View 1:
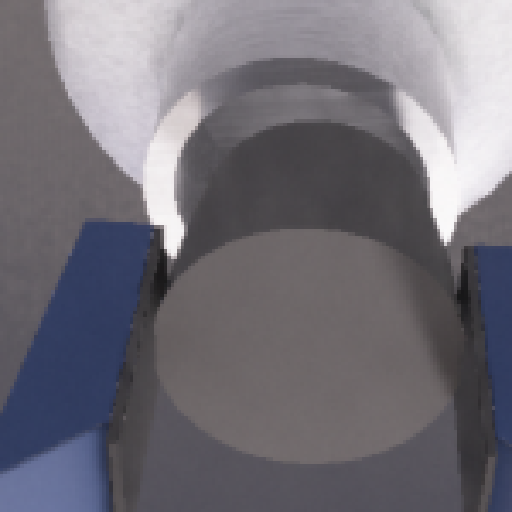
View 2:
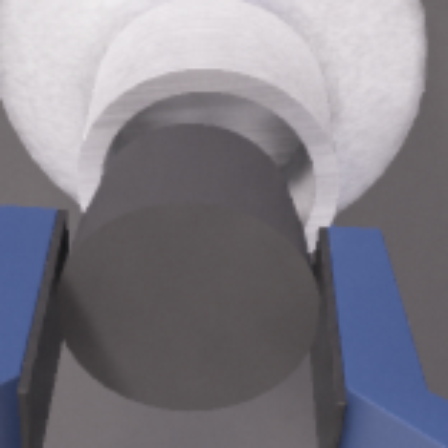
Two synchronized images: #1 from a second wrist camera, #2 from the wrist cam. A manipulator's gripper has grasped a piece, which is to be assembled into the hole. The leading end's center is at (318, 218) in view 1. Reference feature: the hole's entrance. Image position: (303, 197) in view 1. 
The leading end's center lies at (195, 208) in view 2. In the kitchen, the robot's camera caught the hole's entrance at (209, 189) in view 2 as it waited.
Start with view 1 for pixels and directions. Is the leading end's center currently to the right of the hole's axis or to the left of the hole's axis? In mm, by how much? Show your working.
Leading end at (318, 218), hole at (303, 197)
Gap along the axis ≈ 4.6 mm
Pushed straight in, it lands at (319, 195)
Its miss has a component of 15.6 px right
Scale that way ≈ 8.91 px/mm
Offset = 15.6 / 8.91 = 1.8 mm
Final answer: Right, 1.8 mm

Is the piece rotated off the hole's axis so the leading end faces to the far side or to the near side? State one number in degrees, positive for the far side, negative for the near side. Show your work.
If it were straight, the piece would be seen about 35° from end-on
It's seen about 35° from end-on
Its tail end leans 35 - 35 = 0°
Final answer: 0
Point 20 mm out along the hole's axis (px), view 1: (296, 307)
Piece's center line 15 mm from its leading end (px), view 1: (313, 303)
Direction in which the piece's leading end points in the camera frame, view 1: [-0.08, -0.65, 0.76]
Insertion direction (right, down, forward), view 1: [-0.08, -0.65, 0.76]
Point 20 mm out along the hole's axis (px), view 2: (206, 274)
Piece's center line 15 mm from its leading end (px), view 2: (192, 273)
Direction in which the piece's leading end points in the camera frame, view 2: [-0.09, -0.60, 0.79]
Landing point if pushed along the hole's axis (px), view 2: (196, 190)
